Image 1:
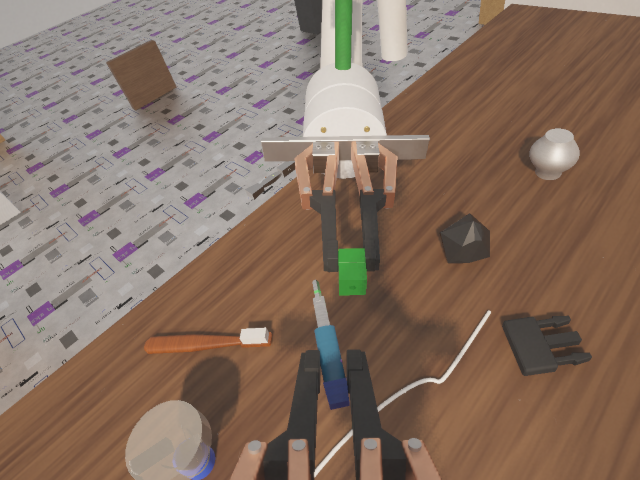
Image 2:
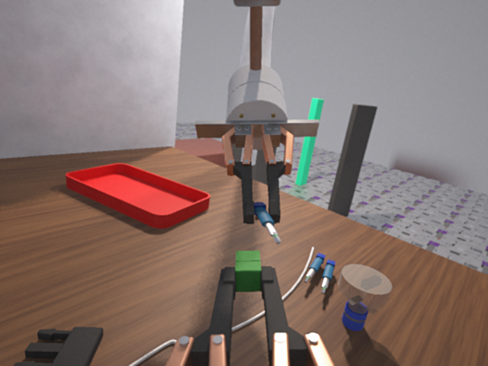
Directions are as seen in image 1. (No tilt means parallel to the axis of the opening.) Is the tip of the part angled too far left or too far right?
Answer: Too far left

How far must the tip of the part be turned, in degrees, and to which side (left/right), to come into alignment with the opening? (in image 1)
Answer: 10 degrees, right

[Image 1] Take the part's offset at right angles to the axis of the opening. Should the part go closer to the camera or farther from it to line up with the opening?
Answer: Farther

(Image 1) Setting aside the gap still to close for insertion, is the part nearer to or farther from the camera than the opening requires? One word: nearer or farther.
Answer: nearer

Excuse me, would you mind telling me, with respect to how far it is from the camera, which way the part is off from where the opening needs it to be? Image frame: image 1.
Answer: Too near the camera

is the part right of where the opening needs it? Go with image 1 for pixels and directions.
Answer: no
